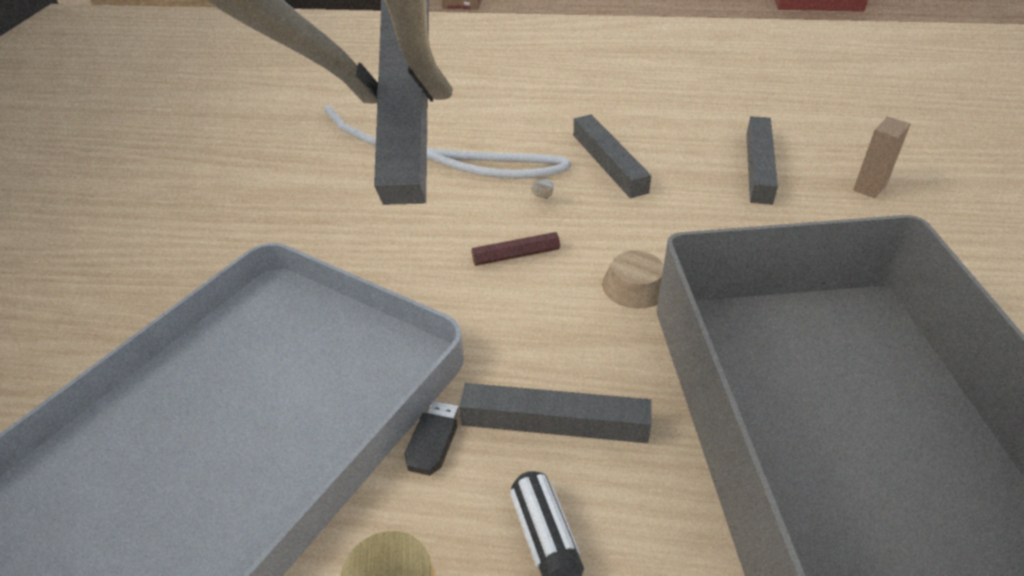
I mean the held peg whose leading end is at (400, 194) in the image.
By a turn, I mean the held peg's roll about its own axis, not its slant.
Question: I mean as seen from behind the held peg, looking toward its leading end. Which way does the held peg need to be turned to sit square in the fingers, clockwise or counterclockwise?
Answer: Clockwise
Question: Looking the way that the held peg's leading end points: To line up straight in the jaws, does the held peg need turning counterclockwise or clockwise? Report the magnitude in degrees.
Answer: 15° clockwise
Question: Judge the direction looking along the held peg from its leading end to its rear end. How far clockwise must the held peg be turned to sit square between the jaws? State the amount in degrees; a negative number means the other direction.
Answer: -15
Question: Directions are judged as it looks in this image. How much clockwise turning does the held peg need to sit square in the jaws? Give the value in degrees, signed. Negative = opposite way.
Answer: -15
